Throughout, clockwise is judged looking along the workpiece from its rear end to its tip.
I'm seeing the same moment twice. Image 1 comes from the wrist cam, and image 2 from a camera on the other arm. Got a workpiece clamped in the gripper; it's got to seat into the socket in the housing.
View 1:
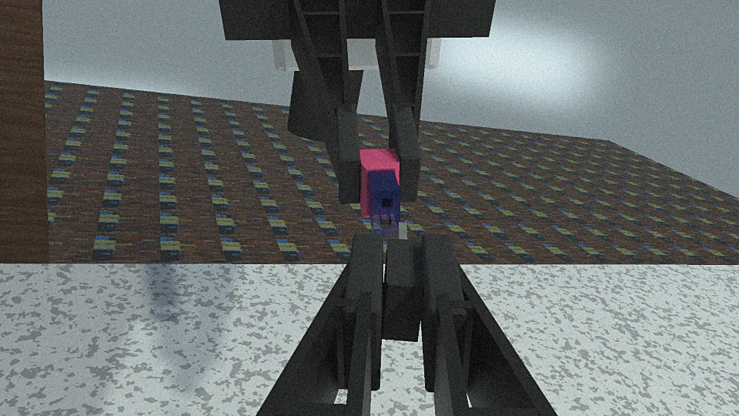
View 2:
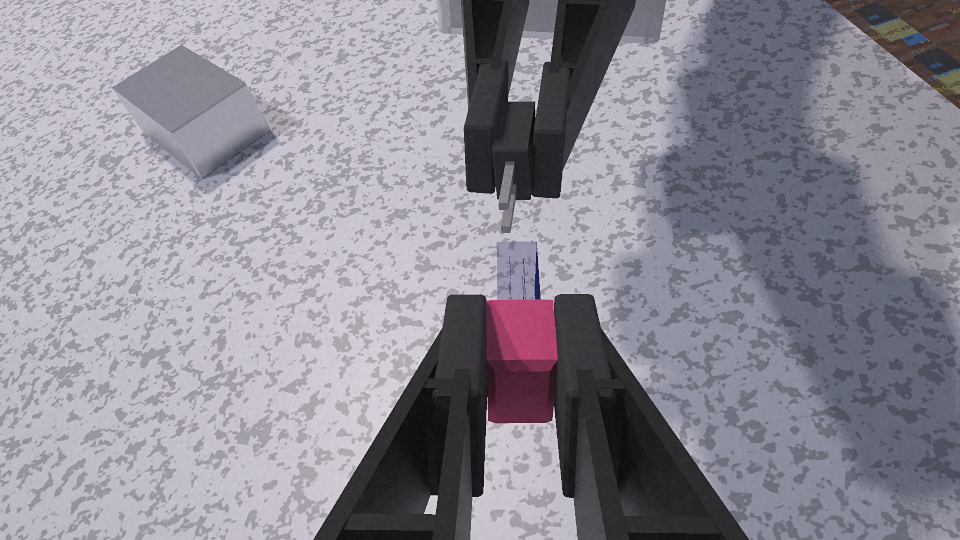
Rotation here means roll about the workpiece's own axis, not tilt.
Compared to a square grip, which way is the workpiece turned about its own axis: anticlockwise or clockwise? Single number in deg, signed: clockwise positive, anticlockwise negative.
4.4
